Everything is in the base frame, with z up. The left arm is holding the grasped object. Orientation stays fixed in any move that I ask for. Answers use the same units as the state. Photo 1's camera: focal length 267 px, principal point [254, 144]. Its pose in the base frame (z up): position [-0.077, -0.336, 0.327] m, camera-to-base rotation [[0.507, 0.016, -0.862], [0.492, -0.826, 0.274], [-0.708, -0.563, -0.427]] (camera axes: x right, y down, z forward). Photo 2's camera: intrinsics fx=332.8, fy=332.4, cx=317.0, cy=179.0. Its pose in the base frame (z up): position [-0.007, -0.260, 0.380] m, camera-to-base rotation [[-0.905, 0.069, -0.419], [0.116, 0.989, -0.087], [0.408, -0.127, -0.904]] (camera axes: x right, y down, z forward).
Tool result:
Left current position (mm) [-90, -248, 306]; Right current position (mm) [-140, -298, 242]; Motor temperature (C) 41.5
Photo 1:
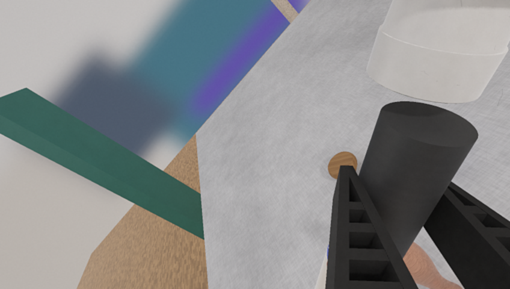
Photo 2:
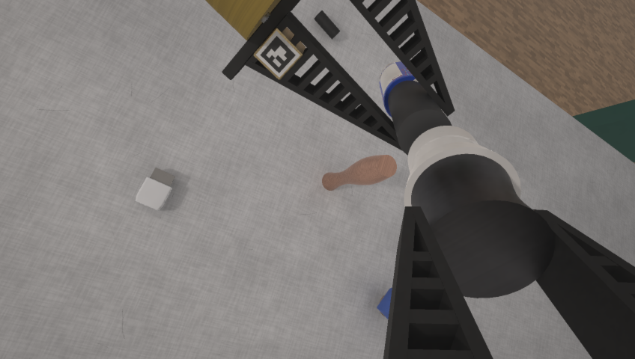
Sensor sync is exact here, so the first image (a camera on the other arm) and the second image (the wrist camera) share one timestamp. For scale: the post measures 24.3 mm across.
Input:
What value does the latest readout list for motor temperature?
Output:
41.5 C
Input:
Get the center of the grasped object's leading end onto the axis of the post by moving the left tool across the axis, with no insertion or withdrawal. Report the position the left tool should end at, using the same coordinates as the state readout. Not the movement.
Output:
[-83, -255, 306]
